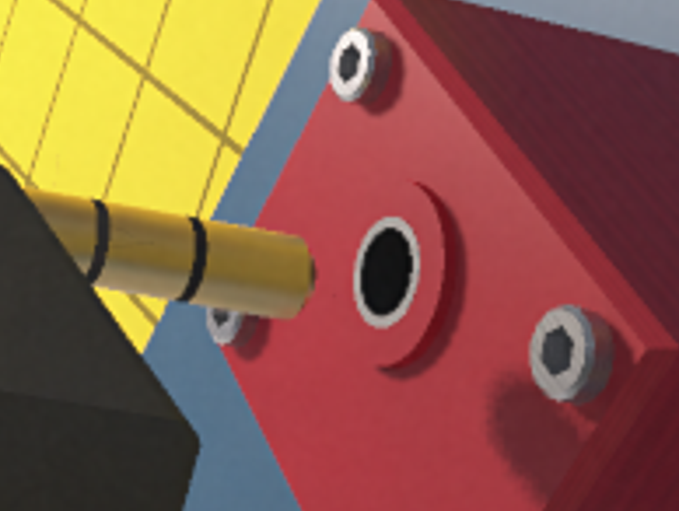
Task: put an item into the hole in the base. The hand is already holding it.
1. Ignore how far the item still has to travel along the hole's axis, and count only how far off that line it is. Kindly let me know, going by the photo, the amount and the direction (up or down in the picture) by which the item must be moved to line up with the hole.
Up, 1.9 mm
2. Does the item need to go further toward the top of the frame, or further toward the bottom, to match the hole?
Further toward the top
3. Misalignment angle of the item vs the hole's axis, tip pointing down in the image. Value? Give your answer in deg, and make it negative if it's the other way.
-1
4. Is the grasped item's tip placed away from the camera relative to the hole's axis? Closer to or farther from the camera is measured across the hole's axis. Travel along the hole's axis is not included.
No
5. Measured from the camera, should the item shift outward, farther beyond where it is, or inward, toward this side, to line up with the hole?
Outward
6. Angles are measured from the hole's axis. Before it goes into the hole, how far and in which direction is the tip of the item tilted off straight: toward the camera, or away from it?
6° toward the camera
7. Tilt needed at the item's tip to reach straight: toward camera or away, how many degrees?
Away, 6°
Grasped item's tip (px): (302, 280)
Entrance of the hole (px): (386, 271)
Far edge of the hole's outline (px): (361, 267)
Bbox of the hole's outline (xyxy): [360, 227, 413, 316]
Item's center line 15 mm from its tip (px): (113, 246)
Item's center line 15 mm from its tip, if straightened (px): (121, 243)
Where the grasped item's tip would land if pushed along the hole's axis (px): (398, 299)
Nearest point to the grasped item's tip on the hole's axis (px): (291, 252)
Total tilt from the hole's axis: 6 degrees
